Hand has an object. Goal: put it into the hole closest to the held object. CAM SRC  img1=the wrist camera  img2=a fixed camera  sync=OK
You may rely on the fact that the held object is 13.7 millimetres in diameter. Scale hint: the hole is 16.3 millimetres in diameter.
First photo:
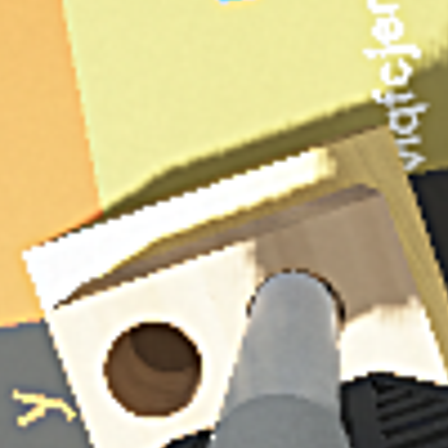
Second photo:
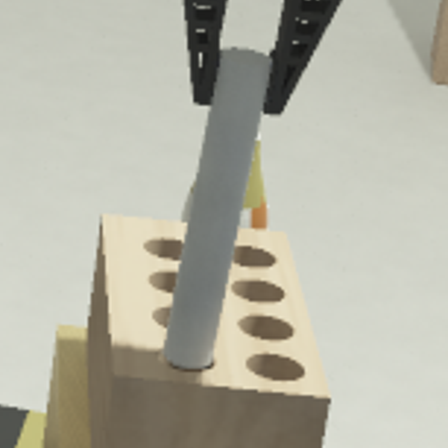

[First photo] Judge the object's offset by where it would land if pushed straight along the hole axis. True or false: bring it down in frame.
True
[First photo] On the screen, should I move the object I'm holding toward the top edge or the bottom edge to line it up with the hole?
bottom
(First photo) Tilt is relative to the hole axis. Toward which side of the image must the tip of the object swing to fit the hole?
Left
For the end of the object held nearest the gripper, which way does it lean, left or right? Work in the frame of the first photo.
left
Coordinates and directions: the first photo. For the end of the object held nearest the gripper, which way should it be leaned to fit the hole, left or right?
right
